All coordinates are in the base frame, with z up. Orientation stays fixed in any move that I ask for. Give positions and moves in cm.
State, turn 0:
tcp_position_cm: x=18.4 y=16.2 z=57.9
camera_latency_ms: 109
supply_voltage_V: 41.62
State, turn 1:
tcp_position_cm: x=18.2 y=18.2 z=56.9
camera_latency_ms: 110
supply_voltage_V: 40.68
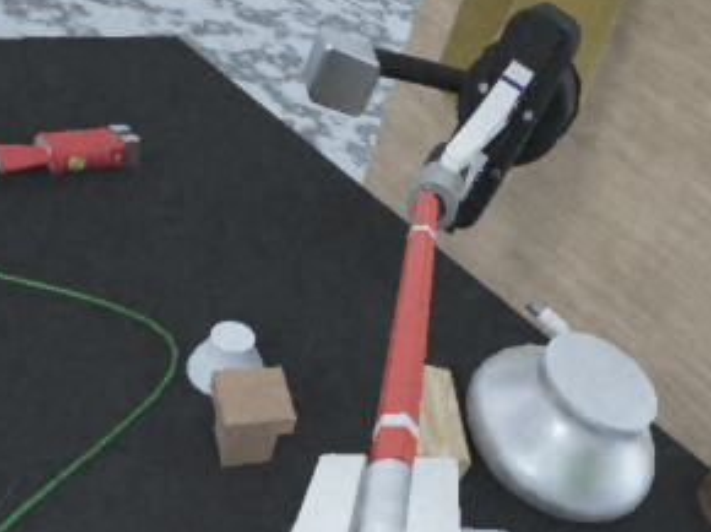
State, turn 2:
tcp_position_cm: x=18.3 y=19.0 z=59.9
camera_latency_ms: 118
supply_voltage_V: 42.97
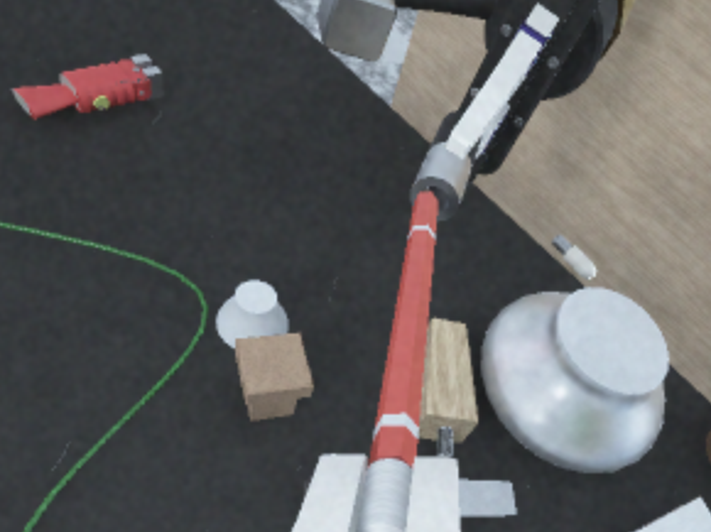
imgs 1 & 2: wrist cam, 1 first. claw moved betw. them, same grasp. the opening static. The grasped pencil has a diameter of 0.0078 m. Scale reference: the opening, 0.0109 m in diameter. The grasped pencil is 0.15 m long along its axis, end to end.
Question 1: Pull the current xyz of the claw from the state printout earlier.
x=18.3 y=19.0 z=59.9
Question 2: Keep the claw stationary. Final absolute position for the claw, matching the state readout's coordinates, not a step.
x=18.3 y=19.0 z=59.9
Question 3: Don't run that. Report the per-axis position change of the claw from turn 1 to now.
x=0.1 y=0.8 z=3.0
